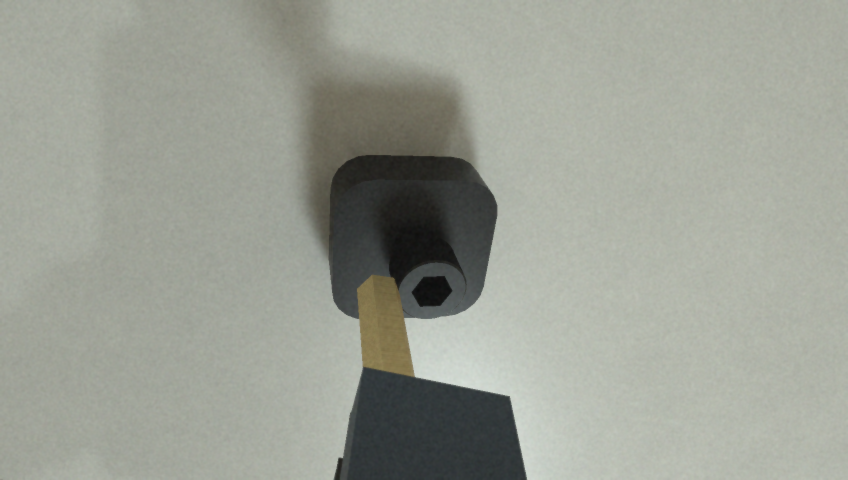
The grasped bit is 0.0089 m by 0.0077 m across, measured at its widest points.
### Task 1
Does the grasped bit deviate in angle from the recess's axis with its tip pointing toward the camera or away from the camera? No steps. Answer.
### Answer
away

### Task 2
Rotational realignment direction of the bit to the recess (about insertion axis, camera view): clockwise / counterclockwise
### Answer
counterclockwise

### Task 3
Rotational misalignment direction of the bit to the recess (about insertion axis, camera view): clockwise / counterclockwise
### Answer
clockwise

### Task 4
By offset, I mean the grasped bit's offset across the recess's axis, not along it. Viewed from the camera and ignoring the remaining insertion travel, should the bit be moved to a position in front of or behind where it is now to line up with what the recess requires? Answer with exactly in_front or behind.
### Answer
behind

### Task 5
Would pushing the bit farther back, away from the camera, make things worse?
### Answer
No
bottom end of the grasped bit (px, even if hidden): [378, 290]
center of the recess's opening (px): [432, 291]
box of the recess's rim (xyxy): [412, 276, 451, 306]
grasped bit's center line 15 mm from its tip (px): [384, 337]
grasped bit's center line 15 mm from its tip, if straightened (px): [389, 338]
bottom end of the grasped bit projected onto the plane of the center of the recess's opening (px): [376, 279]
